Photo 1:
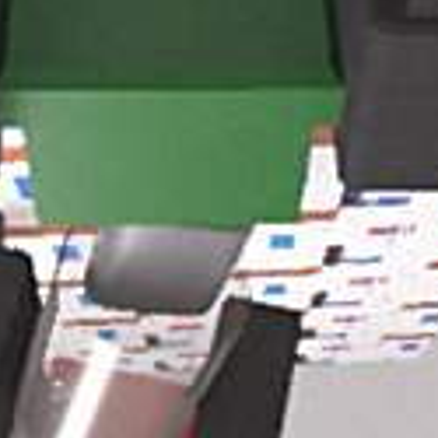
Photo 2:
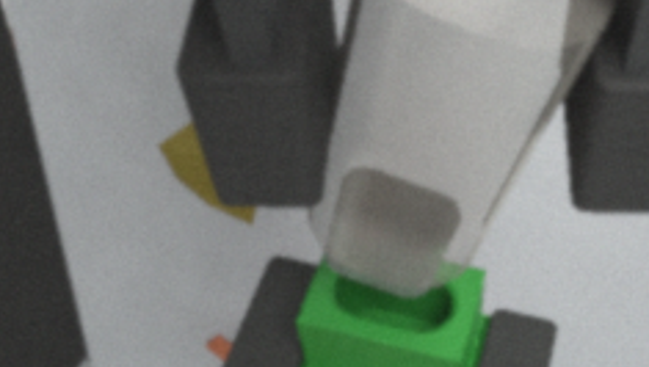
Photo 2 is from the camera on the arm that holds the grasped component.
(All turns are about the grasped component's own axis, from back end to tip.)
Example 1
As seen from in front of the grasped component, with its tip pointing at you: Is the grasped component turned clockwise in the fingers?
No
